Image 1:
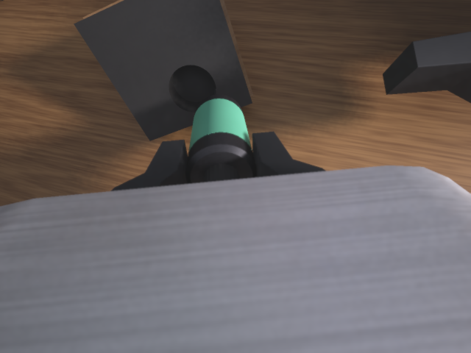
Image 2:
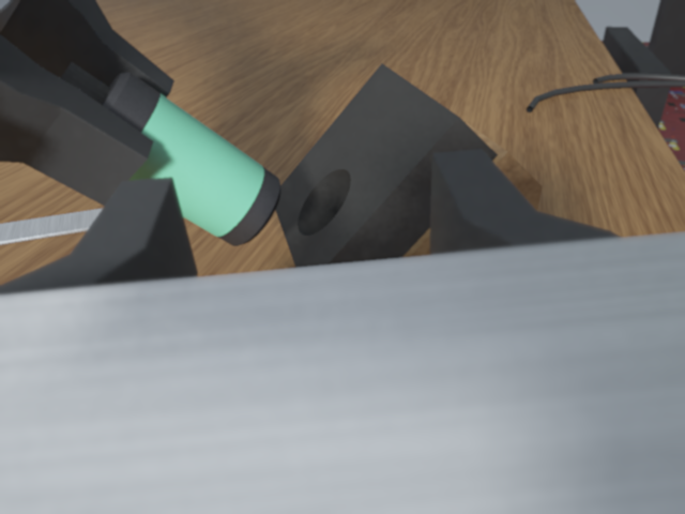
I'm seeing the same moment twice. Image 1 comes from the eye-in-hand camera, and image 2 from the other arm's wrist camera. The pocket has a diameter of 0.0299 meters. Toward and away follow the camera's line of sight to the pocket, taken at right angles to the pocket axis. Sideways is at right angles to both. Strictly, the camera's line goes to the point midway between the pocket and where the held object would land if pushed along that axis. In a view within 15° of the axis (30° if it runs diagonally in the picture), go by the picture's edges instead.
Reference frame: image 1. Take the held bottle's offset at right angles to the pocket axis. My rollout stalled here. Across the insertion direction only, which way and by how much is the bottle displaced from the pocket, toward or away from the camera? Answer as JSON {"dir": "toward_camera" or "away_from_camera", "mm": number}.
{"dir": "away_from_camera", "mm": 7.3}
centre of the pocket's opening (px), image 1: [192, 89]
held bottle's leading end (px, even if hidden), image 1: [218, 117]
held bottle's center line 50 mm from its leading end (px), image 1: [221, 164]
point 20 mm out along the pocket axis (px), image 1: [190, 100]
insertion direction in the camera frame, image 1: [-0.07, -0.60, 0.80]
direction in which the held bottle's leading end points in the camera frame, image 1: [-0.07, -0.60, 0.80]
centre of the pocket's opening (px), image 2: [323, 201]
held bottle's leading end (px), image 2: [258, 213]
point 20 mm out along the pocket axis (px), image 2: [282, 172]
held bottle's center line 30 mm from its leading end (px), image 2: [184, 165]
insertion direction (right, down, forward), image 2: [0.72, 0.48, 0.51]
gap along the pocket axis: 22.1 mm
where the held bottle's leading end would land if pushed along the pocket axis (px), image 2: [305, 244]
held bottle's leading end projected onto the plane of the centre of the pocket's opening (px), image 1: [218, 104]

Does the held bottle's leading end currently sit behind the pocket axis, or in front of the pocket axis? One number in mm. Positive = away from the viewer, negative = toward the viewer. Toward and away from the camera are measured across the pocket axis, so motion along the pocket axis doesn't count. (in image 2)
-7.8

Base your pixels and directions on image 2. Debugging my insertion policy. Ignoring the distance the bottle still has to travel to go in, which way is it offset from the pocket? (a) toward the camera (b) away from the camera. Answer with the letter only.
a
